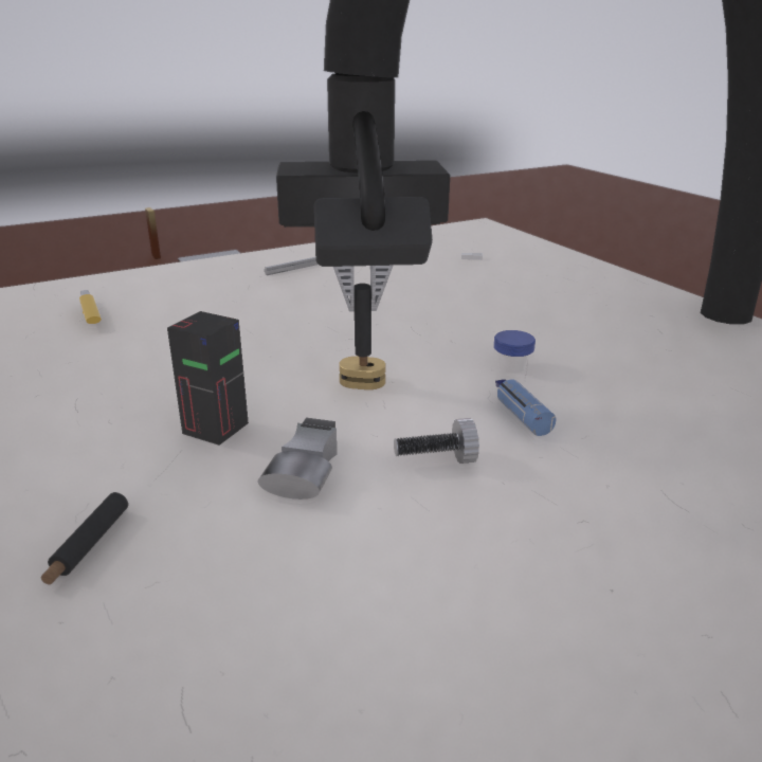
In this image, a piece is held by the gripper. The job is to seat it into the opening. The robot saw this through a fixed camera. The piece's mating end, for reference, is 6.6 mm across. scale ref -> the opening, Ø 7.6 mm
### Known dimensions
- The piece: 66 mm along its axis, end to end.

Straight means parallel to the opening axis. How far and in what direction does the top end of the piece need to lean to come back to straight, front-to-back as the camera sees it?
4.2° away from the camera
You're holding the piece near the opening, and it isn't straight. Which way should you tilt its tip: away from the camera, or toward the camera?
toward
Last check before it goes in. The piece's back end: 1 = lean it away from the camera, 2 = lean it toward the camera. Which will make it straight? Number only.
1
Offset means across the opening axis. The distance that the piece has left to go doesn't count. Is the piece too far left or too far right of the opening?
left
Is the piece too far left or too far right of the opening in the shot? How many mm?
Left, 4.8 mm
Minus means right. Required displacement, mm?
-4.8 mm
